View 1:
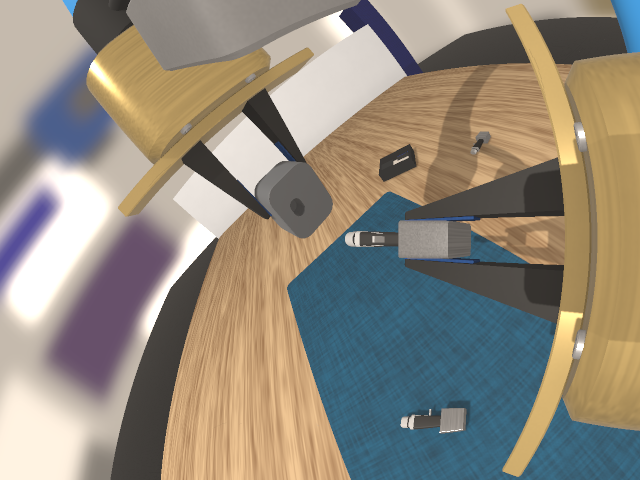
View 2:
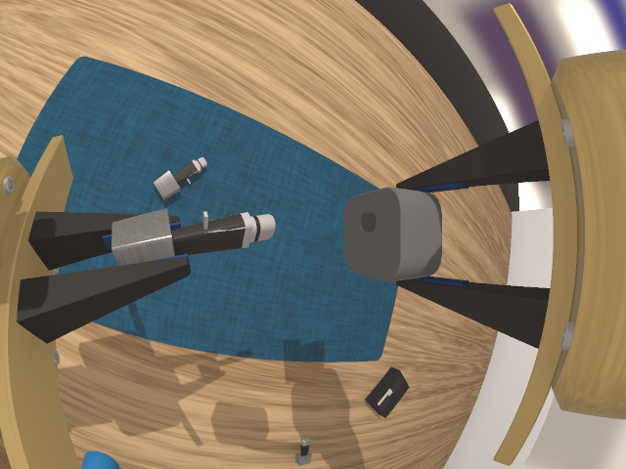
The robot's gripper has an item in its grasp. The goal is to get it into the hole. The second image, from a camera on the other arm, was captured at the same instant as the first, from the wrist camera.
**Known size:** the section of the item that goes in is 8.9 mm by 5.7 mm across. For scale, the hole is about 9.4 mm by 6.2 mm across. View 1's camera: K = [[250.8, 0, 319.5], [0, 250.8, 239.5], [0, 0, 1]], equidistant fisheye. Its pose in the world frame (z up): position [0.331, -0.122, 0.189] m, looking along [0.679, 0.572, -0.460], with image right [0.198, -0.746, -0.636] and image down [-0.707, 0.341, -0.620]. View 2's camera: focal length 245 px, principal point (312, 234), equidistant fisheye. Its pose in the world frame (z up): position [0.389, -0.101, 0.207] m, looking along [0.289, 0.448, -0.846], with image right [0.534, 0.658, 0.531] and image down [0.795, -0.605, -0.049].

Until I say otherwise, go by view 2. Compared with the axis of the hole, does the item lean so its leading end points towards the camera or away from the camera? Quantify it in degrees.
away, 15.3°
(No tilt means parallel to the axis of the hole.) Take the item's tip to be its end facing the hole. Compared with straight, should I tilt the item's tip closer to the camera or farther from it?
Closer to the camera.
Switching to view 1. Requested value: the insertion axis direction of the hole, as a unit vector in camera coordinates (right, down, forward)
[-0.60, -0.30, 0.75]
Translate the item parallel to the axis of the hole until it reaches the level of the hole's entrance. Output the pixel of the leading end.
(312, 222)
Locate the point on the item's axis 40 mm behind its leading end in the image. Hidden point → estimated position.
(441, 239)
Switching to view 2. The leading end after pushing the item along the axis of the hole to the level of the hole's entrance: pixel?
(350, 227)
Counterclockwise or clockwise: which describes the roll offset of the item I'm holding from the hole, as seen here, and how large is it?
Counterclockwise, 40.0°.
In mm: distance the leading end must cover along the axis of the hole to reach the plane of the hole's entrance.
27.7 mm
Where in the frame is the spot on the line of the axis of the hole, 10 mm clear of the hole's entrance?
(338, 221)
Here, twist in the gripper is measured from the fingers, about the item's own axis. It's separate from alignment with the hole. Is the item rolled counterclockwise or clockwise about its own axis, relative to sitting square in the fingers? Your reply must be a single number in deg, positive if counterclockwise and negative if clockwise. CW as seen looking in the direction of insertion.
0.0
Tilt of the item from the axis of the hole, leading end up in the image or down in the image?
up
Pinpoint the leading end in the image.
(270, 226)
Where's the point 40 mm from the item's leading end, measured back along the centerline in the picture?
(140, 250)
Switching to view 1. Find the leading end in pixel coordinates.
(352, 239)
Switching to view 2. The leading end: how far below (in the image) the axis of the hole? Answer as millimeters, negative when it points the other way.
1.8
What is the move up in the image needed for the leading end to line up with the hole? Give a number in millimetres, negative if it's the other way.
1.8
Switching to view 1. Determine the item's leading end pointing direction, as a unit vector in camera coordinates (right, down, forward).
[-0.55, -0.01, 0.83]
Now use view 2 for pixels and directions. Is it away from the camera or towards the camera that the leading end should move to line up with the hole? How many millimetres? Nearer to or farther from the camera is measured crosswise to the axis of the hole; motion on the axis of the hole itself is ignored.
towards, 11.7 mm
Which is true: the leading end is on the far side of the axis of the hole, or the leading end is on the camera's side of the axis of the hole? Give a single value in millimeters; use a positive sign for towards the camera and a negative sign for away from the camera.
-11.7
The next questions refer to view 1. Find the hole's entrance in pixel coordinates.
(297, 207)
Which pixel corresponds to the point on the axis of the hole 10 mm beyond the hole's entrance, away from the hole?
(310, 211)
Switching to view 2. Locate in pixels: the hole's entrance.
(367, 222)
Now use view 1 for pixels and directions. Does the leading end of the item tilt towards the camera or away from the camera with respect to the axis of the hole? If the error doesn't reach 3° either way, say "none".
away
